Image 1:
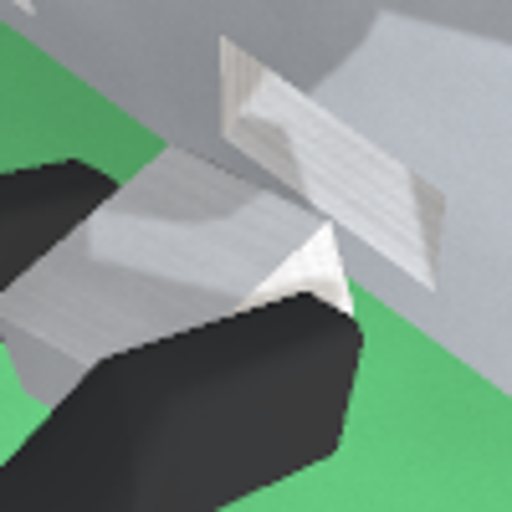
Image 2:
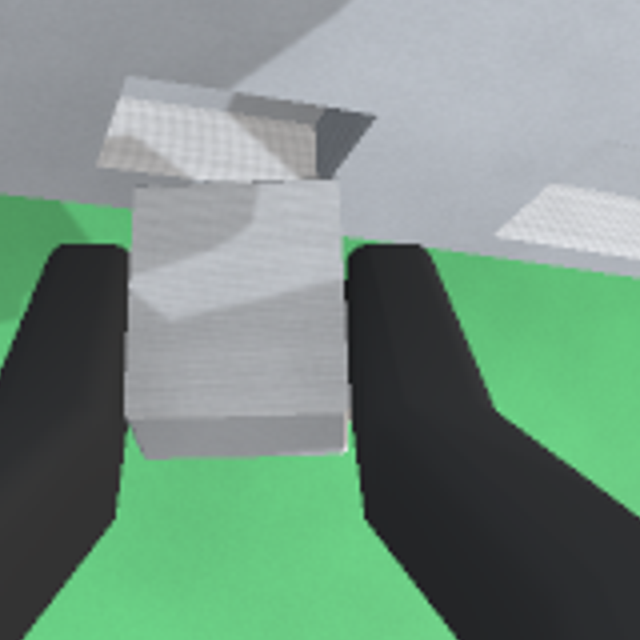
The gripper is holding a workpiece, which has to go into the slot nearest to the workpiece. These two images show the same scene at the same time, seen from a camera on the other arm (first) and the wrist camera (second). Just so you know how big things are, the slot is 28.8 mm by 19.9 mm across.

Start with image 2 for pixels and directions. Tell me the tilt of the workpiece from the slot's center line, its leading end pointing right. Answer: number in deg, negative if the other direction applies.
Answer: 0
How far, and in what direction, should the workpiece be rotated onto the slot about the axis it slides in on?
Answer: 21 degrees clockwise
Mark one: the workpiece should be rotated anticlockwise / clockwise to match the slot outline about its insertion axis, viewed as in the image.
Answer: clockwise
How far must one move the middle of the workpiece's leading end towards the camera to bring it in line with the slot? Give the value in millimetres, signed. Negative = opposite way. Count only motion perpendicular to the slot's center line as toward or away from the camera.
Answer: -2.0
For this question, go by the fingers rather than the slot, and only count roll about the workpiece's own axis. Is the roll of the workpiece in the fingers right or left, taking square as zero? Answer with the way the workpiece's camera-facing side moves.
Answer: Left
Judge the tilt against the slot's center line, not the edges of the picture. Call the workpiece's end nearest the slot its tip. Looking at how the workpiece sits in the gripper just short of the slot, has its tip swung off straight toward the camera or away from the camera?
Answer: Its tip has swung 5° away from the camera.
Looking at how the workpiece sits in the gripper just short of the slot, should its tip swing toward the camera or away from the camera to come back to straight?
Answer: Its tip should swing 5° toward the camera.
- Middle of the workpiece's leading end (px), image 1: (265, 223)
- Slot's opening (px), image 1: (328, 164)
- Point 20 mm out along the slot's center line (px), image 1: (200, 297)
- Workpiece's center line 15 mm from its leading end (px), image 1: (162, 317)
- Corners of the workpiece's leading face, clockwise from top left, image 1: (180, 146), (330, 219), (352, 303), (205, 228)
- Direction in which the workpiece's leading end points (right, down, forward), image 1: [0.68, -0.59, 0.45]
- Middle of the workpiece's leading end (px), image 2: (240, 210)
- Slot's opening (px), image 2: (231, 140)
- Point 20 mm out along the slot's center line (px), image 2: (232, 297)
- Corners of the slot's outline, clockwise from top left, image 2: (127, 75), (378, 115), (318, 195), (95, 166)
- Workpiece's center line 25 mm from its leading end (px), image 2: (240, 421)
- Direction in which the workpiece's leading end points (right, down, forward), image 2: [0.00, -0.89, 0.45]
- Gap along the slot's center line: 10.4 mm
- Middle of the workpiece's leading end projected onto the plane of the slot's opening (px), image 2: (239, 131)
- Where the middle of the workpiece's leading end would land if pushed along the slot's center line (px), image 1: (332, 155)
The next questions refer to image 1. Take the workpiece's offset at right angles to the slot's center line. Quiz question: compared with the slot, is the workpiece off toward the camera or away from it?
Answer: Toward it
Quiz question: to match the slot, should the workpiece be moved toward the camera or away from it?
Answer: Away from it
